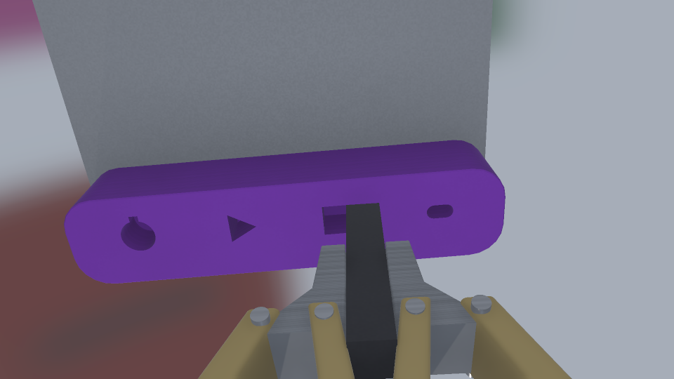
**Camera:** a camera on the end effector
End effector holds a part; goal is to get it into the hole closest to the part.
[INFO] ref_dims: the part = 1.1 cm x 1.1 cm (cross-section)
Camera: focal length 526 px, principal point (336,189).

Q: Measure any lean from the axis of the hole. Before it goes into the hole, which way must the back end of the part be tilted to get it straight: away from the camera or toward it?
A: The back end must be tilted 2° away from the camera.
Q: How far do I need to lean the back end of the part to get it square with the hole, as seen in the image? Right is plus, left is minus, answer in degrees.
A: 2°
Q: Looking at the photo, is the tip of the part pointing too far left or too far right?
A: It's pointing too far right.
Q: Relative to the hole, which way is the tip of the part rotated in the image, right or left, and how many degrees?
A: Right, 2 degrees
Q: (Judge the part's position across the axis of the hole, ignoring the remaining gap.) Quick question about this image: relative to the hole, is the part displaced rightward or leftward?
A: It's displaced rightward.
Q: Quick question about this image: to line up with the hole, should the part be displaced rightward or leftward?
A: It should be displaced leftward.
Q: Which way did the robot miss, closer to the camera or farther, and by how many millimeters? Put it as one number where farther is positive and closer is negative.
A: -6.2 mm
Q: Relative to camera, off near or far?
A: Near
